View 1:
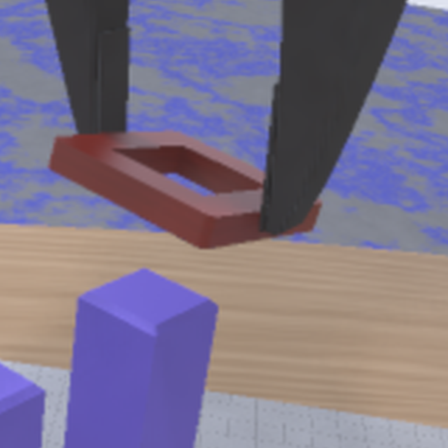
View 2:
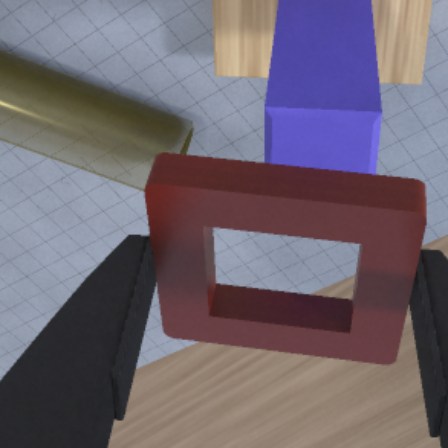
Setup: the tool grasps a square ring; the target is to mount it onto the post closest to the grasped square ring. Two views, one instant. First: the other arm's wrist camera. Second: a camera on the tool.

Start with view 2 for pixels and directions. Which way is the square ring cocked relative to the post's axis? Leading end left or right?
Right

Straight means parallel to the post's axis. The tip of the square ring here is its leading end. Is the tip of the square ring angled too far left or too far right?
Too far right

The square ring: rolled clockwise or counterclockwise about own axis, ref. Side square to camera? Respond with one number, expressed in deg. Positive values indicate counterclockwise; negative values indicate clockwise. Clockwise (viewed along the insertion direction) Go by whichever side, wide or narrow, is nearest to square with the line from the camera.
4

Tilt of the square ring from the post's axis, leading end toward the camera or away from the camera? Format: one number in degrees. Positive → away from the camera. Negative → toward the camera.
-9

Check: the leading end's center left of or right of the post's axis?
Left

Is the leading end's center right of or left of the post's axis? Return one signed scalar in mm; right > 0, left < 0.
-5

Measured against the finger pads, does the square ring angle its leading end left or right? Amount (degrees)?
Right, 5°

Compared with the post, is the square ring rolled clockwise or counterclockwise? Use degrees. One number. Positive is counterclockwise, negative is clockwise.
-1

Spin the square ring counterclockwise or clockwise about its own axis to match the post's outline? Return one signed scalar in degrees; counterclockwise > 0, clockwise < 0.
1
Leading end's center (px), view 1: (183, 198)
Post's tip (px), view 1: (149, 295)
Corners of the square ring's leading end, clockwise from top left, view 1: (43, 167), (168, 157), (316, 231), (202, 251)
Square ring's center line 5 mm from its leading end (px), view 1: (191, 172)
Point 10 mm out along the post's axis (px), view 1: (156, 246)
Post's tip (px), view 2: (320, 161)
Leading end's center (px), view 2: (285, 248)
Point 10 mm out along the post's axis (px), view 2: (319, 200)
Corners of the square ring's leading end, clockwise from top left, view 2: (153, 149), (427, 178), (395, 332), (172, 305)
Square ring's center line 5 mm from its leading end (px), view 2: (281, 278)
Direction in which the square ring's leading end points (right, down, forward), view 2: [0.13, -0.65, 0.75]
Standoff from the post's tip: 21 mm
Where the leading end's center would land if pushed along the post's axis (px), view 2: (291, 159)
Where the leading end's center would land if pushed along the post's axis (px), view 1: (169, 305)

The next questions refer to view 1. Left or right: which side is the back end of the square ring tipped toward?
Right

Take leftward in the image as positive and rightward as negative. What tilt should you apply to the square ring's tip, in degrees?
-8°

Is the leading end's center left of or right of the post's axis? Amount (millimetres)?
Right, 4 mm
